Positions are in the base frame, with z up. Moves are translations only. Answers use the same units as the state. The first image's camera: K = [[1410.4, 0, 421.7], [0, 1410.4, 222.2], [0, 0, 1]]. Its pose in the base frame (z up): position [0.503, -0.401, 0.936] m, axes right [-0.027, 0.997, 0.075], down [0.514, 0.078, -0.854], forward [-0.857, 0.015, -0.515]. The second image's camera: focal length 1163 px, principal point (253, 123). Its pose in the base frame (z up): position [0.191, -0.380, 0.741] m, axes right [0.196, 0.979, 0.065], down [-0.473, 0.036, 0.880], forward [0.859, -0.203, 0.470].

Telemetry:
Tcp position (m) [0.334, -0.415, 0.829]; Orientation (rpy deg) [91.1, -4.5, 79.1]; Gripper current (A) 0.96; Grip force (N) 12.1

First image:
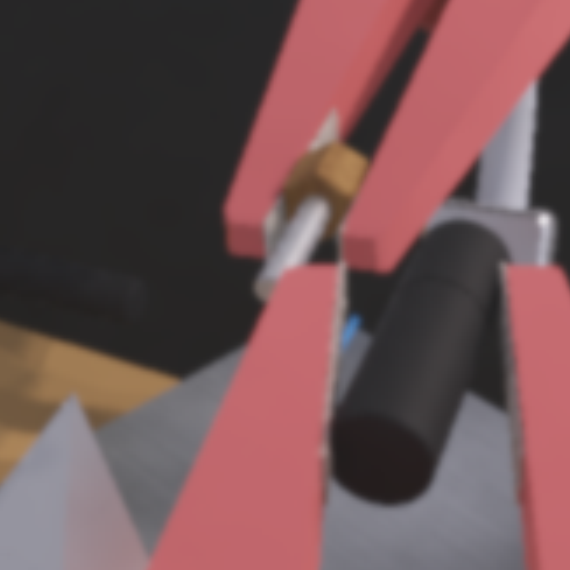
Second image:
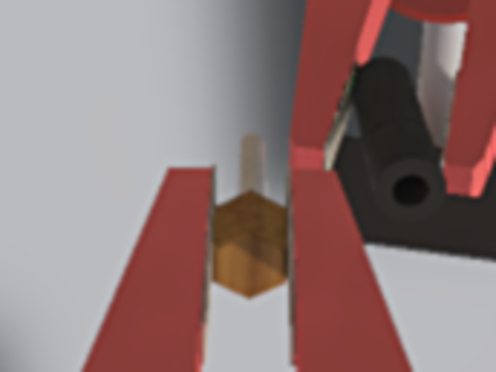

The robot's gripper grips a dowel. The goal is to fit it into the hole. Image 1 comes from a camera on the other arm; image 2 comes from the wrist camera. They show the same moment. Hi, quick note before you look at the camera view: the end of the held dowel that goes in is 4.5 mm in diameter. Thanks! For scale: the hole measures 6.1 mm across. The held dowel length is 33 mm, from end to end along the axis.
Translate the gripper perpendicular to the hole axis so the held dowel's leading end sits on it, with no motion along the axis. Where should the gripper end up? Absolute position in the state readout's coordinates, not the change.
[0.340, -0.390, 0.840]
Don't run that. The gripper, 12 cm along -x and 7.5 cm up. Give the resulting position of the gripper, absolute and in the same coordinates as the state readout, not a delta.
[0.214, -0.415, 0.904]
